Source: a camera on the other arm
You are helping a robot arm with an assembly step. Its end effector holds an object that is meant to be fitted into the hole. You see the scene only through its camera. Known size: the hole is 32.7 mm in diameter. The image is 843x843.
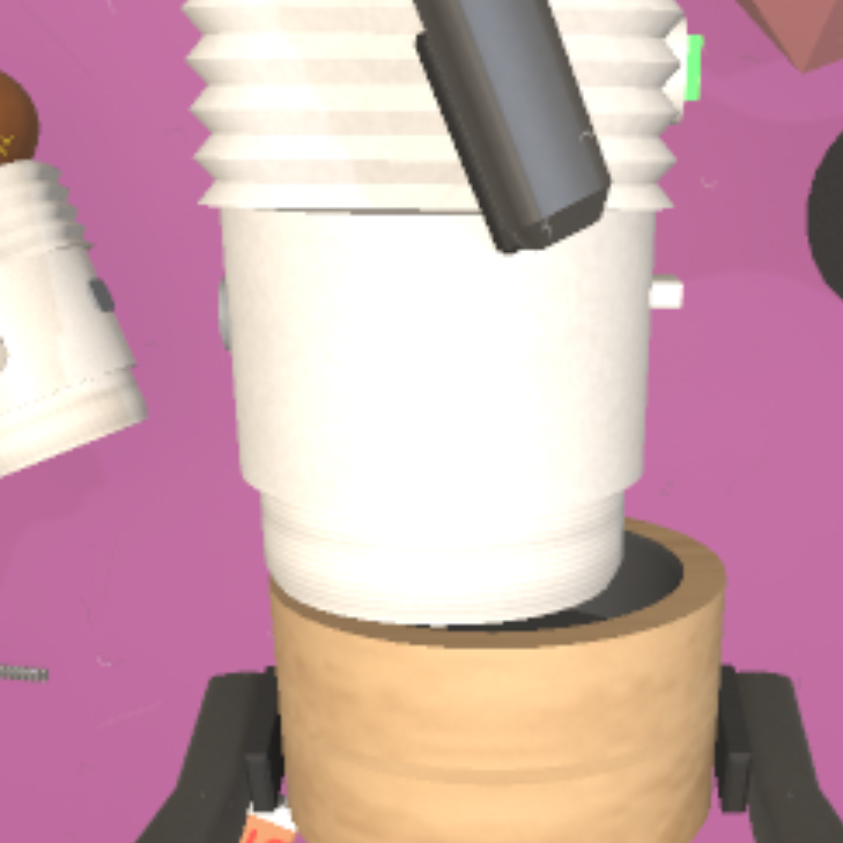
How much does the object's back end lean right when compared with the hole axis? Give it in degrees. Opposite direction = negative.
1
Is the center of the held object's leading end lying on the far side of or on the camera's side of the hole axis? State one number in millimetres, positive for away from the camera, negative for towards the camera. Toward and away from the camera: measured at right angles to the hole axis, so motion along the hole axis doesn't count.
-1.5
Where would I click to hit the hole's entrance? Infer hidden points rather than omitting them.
(497, 566)
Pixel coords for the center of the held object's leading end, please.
(445, 568)
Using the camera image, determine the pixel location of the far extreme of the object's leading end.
(446, 522)
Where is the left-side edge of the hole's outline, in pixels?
(317, 569)
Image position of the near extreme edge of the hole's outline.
(502, 629)
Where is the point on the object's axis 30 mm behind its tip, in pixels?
(439, 207)
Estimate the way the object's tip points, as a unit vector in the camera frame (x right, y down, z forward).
[-0.01, 0.90, 0.43]
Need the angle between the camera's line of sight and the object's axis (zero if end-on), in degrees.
73 degrees
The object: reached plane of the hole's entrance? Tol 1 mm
yes
